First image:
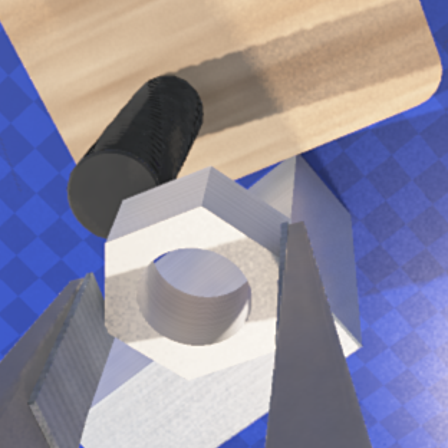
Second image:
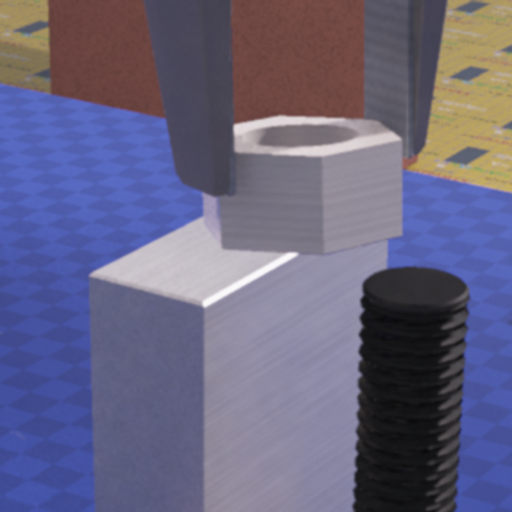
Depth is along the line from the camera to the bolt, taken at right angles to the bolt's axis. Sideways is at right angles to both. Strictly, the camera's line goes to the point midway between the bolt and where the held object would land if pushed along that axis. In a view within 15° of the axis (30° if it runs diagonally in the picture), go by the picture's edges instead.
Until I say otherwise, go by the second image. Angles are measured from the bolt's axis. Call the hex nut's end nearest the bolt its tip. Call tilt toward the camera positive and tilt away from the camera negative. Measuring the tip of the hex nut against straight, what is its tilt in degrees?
+6.9°
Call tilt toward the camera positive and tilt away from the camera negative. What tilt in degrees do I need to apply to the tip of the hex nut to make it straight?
-6.9°
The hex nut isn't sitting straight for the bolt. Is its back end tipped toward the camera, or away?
Away
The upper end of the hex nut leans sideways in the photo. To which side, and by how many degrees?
Left, 2.8°
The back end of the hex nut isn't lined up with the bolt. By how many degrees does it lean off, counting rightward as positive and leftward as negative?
-2.8°
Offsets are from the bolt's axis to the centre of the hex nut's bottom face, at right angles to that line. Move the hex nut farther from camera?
No
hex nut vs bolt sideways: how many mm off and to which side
20.6 mm, left
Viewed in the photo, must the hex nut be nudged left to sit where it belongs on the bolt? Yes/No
No
